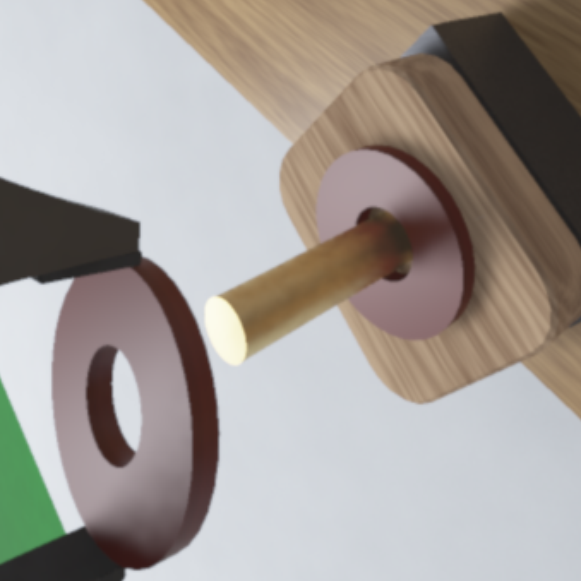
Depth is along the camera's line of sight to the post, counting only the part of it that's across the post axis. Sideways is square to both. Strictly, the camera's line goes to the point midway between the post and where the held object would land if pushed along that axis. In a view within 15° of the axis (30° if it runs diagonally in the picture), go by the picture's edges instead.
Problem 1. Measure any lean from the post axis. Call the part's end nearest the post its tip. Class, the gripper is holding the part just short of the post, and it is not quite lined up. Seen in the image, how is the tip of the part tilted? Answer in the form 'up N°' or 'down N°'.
down 10°
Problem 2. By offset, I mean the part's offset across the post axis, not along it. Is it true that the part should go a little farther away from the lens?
Yes
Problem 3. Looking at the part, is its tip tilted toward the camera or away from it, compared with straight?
away
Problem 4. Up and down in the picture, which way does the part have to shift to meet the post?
Up
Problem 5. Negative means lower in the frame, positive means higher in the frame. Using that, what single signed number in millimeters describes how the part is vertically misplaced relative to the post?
-2.2 mm
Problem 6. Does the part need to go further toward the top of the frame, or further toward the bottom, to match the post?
Further toward the top
